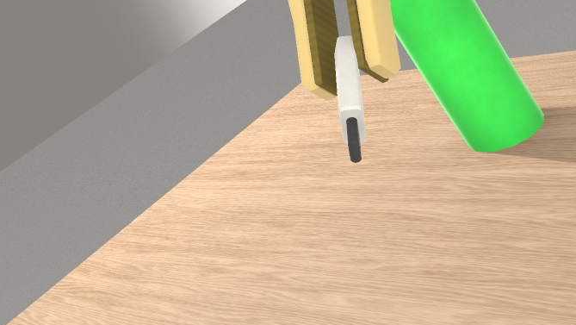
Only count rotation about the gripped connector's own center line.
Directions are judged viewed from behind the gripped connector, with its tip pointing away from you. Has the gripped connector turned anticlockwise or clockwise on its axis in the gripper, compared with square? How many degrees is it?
27 degrees anticlockwise

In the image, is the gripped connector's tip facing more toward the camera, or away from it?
toward
